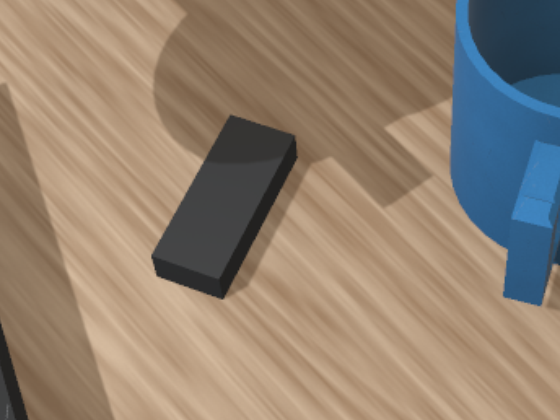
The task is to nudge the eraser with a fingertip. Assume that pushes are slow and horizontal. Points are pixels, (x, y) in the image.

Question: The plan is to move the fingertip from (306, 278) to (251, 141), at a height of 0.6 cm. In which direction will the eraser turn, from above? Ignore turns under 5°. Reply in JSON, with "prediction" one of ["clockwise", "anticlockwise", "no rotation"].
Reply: {"prediction": "anticlockwise"}

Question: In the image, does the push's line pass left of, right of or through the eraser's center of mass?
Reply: Right of it
